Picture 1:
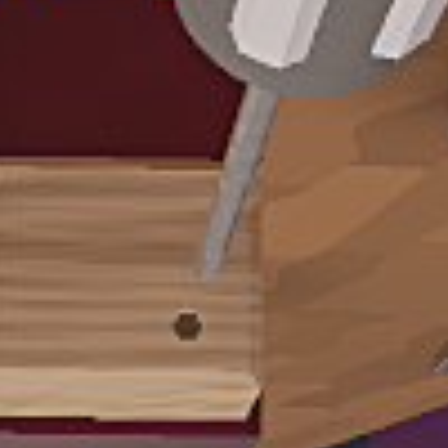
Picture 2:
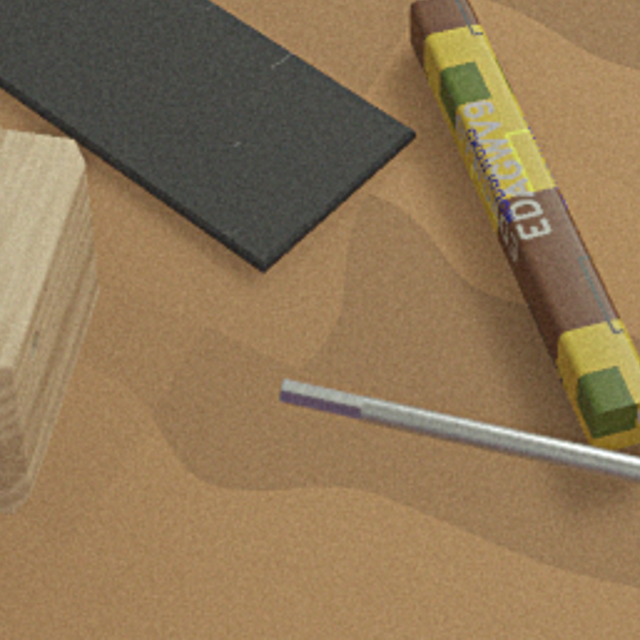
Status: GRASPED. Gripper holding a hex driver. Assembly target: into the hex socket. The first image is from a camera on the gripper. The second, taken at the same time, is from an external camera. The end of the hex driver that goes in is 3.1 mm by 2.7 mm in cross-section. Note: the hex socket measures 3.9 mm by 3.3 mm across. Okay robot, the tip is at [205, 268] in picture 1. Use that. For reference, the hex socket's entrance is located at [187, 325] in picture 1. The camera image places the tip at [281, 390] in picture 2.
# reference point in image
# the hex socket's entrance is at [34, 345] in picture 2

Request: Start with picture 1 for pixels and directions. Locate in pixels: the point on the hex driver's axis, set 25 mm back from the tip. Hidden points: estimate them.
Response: [229, 198]
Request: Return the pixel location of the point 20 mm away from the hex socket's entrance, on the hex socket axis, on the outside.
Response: [197, 292]
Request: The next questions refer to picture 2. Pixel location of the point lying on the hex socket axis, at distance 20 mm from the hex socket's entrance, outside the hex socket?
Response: [193, 371]
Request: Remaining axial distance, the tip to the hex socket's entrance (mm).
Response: 31 mm
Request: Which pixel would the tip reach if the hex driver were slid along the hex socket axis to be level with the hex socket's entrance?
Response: [33, 349]
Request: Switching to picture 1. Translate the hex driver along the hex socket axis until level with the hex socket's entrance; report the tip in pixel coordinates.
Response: [190, 323]
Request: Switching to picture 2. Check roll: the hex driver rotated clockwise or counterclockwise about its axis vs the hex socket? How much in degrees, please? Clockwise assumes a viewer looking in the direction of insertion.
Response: Can't tell exactly from this view: somewhere between 23° clockwise and 20° counterclockwise. I'd look again from closer, or from another side.
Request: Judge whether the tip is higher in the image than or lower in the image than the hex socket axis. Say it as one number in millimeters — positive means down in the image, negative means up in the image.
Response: 0
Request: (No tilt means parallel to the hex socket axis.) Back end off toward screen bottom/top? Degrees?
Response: Toward screen bottom, 3°
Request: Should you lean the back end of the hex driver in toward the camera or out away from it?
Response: toward
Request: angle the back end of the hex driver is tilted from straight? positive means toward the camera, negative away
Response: -2°
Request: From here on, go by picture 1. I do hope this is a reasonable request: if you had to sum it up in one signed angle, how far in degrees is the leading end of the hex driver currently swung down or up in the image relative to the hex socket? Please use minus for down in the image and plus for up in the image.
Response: -3°
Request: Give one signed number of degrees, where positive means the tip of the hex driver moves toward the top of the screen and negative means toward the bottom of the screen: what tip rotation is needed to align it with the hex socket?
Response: 3
